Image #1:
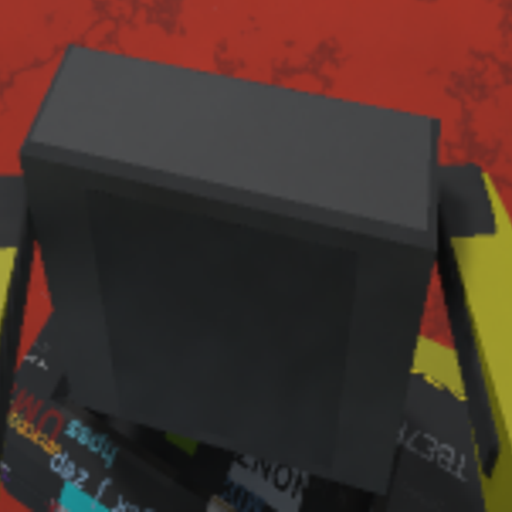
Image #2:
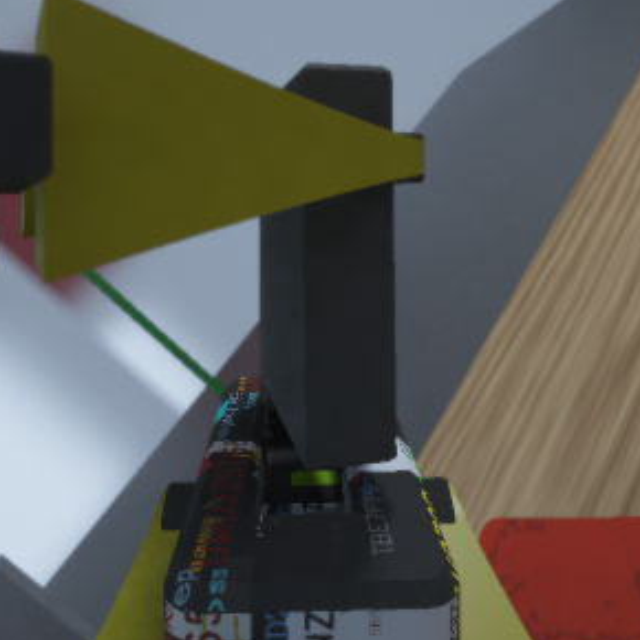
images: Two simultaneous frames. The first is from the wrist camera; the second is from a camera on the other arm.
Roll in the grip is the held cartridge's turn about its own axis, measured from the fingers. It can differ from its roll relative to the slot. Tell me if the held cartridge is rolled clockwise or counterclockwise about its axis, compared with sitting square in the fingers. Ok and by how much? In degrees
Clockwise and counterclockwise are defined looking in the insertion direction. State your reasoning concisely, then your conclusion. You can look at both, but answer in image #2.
Across its leading end, its midline runs from (284, 418) to (346, 412)
Square in the fingers, that would run from (286, 421) to (343, 409)
So it's rolled about 15° clockwise
=> 15° clockwise
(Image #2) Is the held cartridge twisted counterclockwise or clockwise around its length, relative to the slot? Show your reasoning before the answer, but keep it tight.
Across its leading end, its midline runs from (284, 418) to (346, 412)
Matched to the slot, that would run from (283, 415) to (348, 415)
So it's rolled about 13° counterclockwise
=> counterclockwise
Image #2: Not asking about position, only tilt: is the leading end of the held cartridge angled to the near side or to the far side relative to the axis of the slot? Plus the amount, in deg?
4° to the near side
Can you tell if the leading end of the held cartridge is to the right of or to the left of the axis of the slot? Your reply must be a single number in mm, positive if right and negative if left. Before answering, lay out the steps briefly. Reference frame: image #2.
Leading end at (315, 415), slot at (302, 434)
Gap along the axis ≈ 4.0 mm
Pushed straight in, it lands at (316, 434)
Its miss has a component of 14.0 px right
Scale that way ≈ 4.91 px/mm
Offset = 14.0 / 4.91 = 2.9 mm
=> 2.9
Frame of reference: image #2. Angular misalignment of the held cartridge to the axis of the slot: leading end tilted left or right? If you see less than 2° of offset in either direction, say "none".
none
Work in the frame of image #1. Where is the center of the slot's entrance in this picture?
(224, 420)
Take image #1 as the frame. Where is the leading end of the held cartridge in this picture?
(234, 391)
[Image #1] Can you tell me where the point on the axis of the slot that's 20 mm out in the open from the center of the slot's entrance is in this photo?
(231, 364)
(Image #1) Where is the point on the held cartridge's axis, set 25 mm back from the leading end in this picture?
(233, 309)
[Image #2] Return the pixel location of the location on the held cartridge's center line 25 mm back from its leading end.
(314, 292)
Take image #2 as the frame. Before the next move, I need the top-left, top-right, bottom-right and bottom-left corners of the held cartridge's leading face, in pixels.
(265, 383), (319, 378), (387, 462), (311, 471)
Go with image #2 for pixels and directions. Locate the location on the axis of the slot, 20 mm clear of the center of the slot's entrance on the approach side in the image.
(300, 337)
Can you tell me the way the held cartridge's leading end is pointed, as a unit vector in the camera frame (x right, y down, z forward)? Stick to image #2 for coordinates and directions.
[0.01, 1.00, -0.02]
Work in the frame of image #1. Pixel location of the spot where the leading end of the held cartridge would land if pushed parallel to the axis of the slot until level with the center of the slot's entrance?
(233, 401)
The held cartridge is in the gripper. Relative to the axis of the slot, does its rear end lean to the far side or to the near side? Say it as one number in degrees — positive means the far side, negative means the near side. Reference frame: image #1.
1
